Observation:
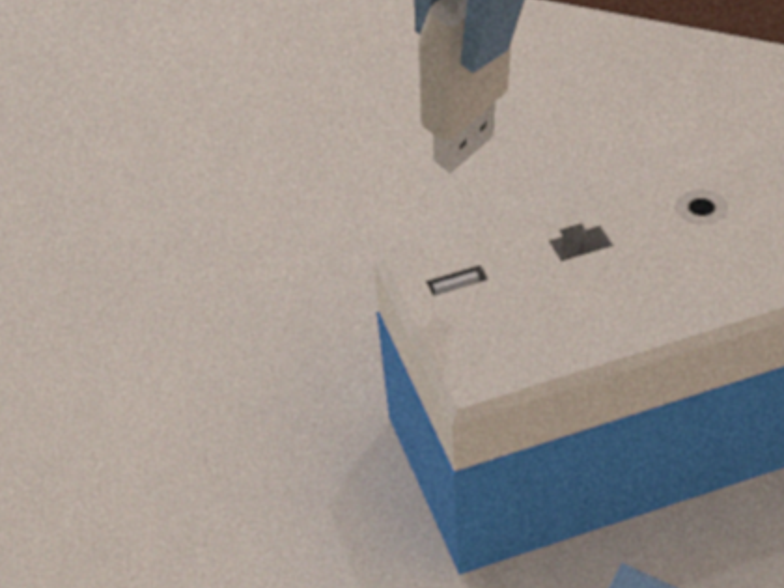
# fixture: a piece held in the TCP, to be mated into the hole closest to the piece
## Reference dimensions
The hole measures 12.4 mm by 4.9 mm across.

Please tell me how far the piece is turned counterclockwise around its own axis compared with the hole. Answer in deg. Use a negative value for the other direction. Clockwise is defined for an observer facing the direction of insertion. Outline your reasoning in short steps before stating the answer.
Across its leading end, its midline runs from (455, 142) to (472, 155)
Matched to the hole, that would run from (459, 139) to (468, 157)
So it's rolled about 26° counterclockwise
Answer: 26

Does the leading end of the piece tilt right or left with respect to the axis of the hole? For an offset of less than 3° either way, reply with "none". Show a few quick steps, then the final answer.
Leading end at (463, 148)
30 mm back along its center line: (465, 33)
If it were straight, that would be at (458, 5)
The difference has a component of 5.7 px right
At about 6.01 px/mm, that's 5.7 / 6.01 = 0.9 mm
Its upper end leans asin(0.9 / 30) = 2° that way, so its leading end points left
Answer: none

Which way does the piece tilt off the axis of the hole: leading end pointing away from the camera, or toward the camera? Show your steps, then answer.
If it were straight, the piece would be seen about 51° from end-on
It's seen about 38° from end-on
Its upper end leans 51 - 38 = 13° toward the camera, so its leading end points away from the camera
Answer: away

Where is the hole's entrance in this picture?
(457, 280)

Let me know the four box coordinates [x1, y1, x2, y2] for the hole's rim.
[424, 264, 489, 296]

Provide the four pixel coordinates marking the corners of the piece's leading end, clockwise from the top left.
(432, 161), (477, 123), (494, 136), (450, 174)

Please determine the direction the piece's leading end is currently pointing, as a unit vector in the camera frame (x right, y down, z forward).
[0.05, 0.38, 0.92]

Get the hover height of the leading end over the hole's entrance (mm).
33.2

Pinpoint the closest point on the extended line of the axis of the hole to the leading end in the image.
(451, 152)

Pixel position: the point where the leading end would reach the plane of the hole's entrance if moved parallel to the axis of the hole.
(468, 277)

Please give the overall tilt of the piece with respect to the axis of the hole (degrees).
13
